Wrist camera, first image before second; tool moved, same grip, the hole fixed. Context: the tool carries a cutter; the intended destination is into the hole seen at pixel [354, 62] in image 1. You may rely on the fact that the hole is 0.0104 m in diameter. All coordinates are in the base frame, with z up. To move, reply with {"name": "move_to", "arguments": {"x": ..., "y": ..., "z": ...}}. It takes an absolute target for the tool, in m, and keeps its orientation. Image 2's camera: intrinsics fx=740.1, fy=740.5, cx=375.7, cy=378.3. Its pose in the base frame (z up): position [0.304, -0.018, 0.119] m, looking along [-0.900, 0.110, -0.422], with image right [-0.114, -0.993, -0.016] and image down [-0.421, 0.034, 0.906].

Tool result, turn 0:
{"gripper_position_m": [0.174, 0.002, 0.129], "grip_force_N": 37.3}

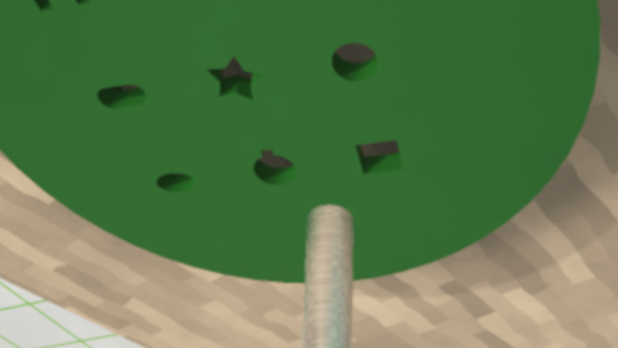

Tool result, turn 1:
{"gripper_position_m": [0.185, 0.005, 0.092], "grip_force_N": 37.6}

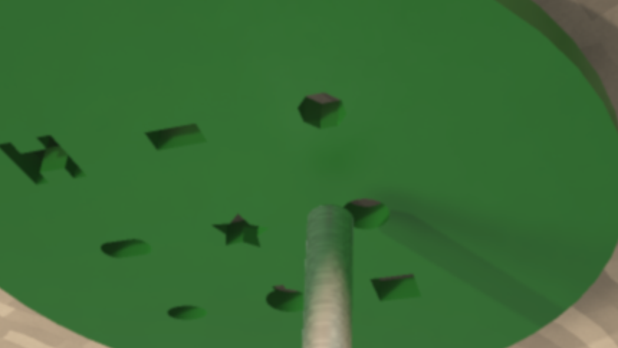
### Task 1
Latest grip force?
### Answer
37.6 N

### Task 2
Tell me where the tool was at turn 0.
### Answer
[0.174, 0.002, 0.129]

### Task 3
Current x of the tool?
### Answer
0.185 m

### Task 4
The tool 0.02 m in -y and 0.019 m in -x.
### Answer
{"name": "move_to", "arguments": {"x": 0.166, "y": -0.015, "z": 0.092}}
